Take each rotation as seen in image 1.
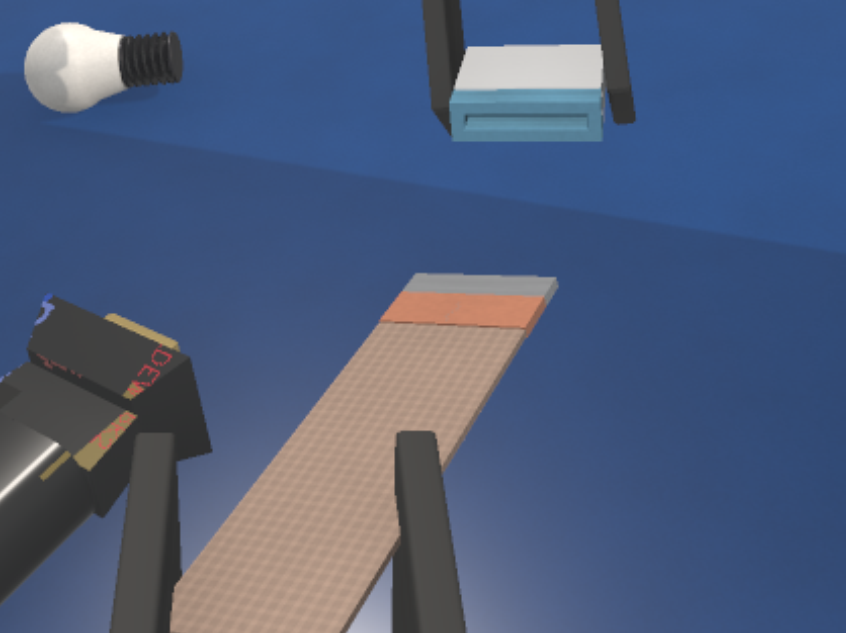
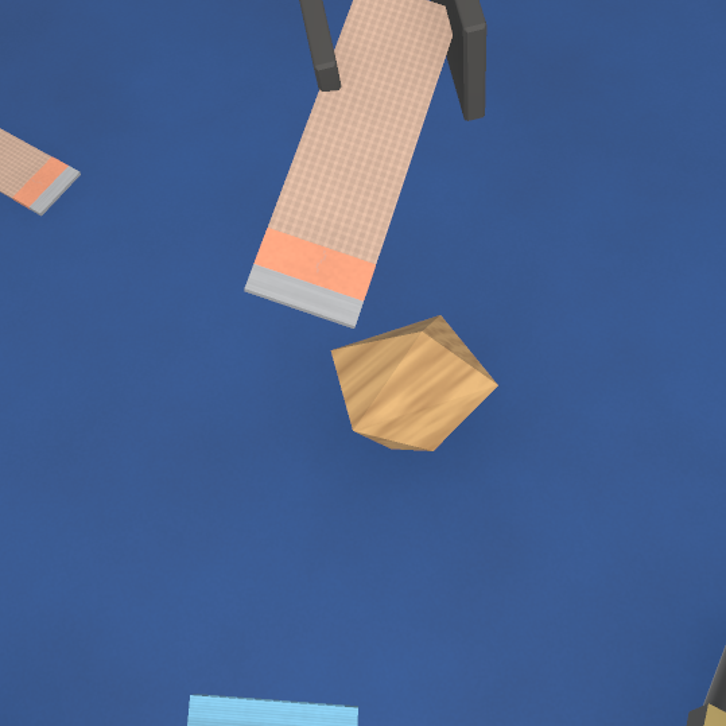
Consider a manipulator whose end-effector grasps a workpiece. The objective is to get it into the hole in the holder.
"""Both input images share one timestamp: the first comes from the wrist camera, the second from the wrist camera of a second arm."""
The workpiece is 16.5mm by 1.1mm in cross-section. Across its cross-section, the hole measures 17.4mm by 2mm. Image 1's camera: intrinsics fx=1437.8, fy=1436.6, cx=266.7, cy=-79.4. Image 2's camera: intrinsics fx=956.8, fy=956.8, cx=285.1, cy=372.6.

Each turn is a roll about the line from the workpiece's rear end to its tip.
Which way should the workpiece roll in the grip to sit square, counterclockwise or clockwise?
Clockwise
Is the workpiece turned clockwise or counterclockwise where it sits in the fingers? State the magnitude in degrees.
Counterclockwise, 15.2°
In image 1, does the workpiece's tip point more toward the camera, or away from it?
Away
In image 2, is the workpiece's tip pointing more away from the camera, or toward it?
Toward
